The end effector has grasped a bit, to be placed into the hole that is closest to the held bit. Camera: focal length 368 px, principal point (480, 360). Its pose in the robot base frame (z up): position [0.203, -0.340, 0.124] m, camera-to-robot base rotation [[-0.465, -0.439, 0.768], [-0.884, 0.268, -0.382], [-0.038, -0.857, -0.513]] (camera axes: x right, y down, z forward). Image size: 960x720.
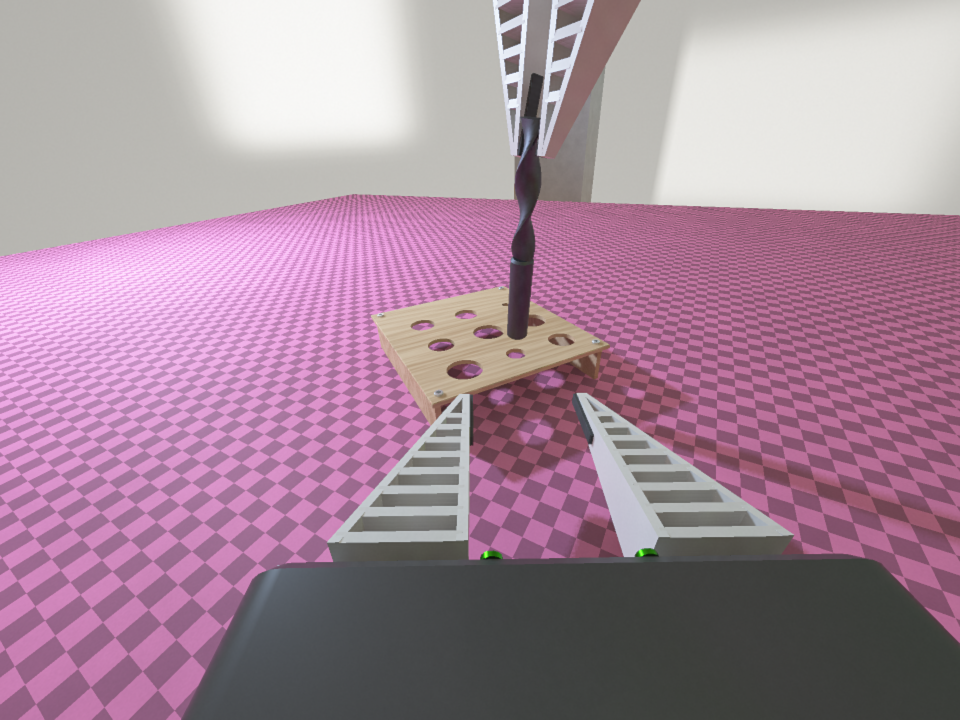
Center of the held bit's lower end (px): (516, 335)
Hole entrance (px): (515, 353)
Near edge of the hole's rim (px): (515, 358)
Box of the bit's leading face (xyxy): [508, 330, 524, 340]
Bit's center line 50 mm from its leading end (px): (523, 242)
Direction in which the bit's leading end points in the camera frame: [0.01, 0.76, 0.65]
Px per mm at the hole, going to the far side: 0.9
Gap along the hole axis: 12 mm
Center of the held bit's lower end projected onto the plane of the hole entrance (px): (516, 355)
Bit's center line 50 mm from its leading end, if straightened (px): (518, 236)
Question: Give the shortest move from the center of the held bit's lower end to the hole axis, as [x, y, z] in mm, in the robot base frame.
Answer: [2.2, -1.0, 0.0]
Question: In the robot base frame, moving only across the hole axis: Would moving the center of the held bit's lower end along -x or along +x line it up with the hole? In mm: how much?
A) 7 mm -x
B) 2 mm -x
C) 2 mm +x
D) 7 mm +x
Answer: C
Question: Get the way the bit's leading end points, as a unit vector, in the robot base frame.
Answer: [0.16, -0.05, -0.99]
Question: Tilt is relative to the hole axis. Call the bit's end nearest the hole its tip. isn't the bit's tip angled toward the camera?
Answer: no
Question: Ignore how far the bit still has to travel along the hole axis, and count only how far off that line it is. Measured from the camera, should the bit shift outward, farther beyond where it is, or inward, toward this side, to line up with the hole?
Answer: Outward
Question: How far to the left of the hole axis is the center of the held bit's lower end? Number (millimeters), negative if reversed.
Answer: 0
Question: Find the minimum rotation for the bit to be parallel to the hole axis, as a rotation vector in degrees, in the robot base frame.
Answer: [3, 9, 0]
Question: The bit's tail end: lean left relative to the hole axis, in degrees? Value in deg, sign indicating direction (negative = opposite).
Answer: -3
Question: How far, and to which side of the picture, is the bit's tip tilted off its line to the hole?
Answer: 3° to the left
